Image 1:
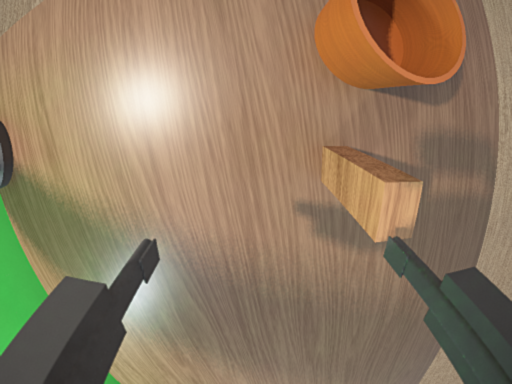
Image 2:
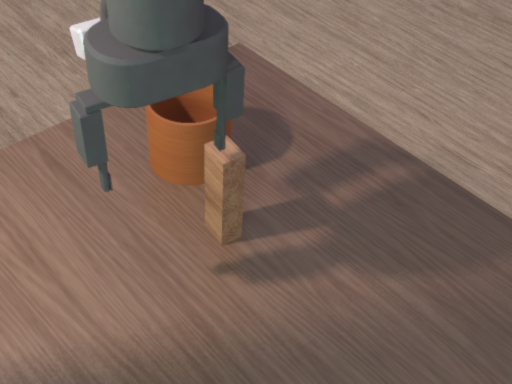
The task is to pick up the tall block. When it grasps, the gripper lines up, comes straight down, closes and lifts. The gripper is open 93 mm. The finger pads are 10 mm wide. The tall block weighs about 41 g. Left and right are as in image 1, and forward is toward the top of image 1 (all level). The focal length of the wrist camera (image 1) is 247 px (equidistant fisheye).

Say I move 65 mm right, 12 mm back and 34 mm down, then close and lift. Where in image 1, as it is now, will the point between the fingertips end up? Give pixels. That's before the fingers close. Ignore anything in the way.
(381, 231)

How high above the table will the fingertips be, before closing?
82 mm

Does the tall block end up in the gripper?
No.

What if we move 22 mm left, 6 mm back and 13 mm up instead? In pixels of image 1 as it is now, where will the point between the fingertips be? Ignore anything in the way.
(215, 285)

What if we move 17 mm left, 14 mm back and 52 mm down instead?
(238, 224)

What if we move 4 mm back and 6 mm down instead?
(275, 251)

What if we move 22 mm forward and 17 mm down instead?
(274, 182)
